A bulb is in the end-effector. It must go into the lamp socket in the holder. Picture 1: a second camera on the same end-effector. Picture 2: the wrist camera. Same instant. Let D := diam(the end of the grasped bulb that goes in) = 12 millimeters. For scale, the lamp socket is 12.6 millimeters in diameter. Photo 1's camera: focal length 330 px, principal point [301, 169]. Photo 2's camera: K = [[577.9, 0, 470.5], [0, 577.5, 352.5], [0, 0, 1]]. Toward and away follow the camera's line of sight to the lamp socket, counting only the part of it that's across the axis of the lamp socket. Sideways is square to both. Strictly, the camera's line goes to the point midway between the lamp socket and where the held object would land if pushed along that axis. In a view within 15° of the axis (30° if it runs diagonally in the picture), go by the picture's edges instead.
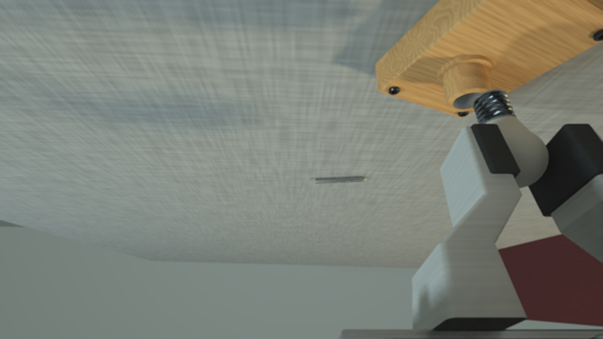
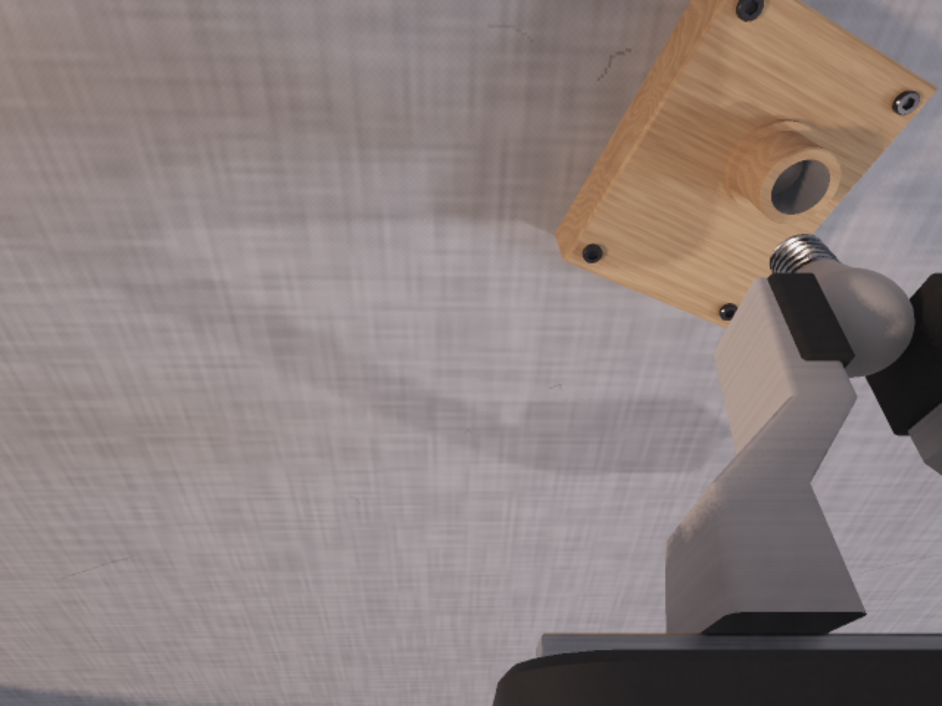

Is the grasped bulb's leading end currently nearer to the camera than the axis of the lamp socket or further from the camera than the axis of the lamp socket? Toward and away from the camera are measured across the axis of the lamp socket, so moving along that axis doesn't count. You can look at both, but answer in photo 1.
Nearer

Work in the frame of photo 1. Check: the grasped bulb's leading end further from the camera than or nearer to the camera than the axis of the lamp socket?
Nearer
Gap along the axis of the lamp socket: 7.3 mm
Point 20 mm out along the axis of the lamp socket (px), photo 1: [477, 144]
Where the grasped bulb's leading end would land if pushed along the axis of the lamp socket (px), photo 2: [781, 242]
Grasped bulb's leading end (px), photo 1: [488, 98]
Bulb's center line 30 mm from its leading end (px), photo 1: [514, 170]
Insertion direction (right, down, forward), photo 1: [0.02, -0.93, 0.37]
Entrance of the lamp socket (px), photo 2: [800, 187]
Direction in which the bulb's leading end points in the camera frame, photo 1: [-0.06, -0.91, 0.41]
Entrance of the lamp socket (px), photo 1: [469, 101]
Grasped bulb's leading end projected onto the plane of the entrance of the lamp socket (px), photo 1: [485, 82]
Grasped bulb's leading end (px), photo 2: [795, 256]

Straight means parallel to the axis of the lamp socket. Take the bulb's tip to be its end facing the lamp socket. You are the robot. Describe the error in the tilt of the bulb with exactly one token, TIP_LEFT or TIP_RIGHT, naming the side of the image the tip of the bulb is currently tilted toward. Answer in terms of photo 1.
TIP_LEFT

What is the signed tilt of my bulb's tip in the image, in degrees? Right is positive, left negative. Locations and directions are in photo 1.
-5.5°
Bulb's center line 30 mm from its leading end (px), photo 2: [856, 338]

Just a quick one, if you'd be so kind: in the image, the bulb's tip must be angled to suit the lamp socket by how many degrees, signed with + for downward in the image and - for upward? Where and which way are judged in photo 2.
+5.1°

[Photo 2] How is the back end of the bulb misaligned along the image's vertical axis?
Tilted down
